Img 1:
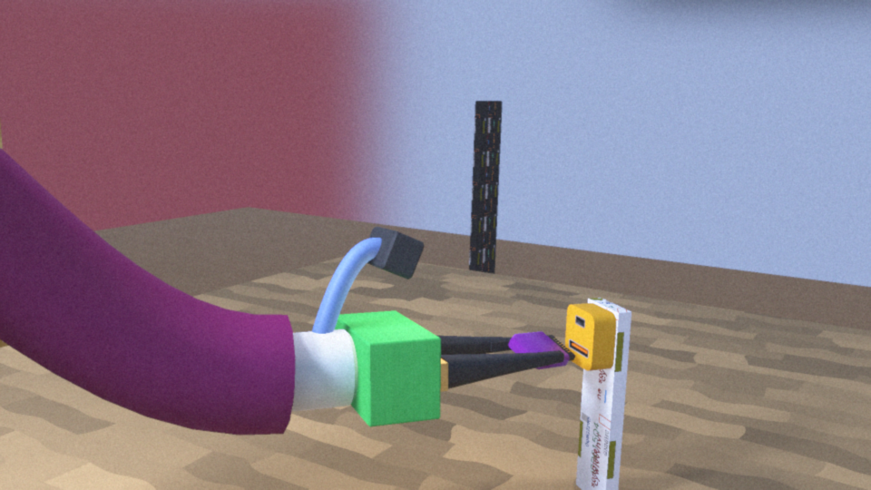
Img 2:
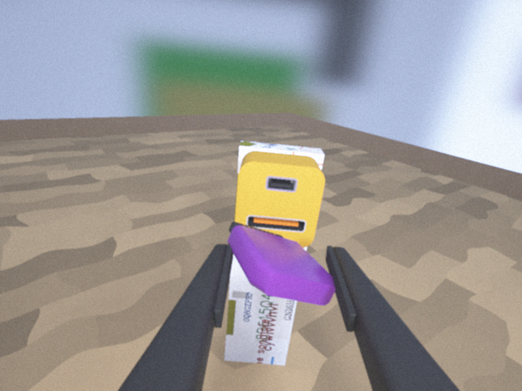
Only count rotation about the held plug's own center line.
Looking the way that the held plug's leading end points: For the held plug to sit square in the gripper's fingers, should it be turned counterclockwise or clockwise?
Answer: Counterclockwise

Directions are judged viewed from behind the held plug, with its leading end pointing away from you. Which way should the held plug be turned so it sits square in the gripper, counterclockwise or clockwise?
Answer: Counterclockwise
